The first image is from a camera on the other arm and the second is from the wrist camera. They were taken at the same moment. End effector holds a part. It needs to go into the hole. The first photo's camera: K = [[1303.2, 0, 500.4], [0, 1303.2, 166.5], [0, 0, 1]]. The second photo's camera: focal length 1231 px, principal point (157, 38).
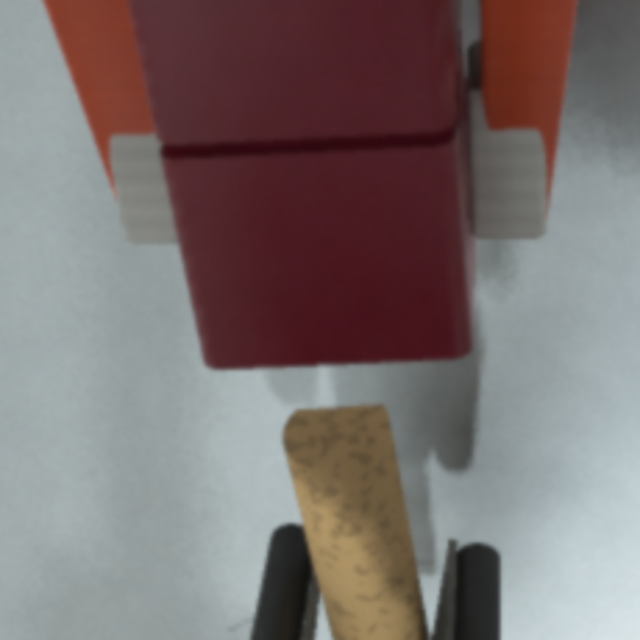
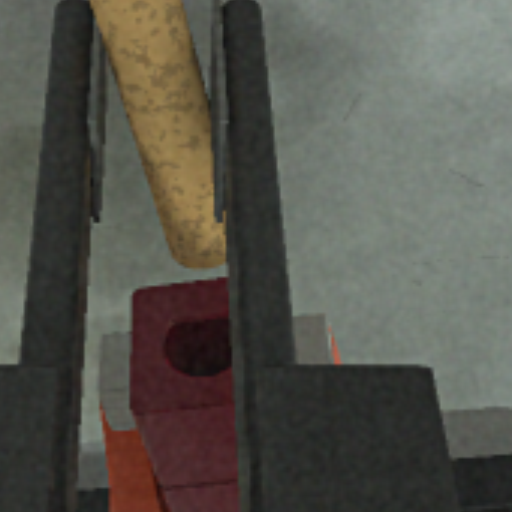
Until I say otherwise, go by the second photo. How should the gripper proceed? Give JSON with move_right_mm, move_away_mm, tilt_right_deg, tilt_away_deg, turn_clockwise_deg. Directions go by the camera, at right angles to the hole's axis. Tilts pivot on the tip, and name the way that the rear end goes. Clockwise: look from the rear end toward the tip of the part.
{"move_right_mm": -4.3, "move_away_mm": -2.1, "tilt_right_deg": 1, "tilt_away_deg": -5, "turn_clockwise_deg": 0}
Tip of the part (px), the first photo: (336, 429)
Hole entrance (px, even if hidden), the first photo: (349, 289)
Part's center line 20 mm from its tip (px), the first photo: (364, 558)
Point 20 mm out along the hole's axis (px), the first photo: (372, 455)
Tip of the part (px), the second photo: (206, 240)
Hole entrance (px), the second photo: (204, 339)
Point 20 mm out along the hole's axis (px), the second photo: (179, 255)
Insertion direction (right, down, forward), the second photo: [0.20, 0.74, 0.64]
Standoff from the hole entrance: 1.89 cm
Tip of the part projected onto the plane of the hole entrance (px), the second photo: (228, 320)
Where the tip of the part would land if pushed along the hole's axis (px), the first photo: (312, 273)
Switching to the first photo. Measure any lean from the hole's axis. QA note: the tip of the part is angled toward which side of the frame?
Left
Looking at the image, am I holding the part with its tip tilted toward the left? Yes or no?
Yes
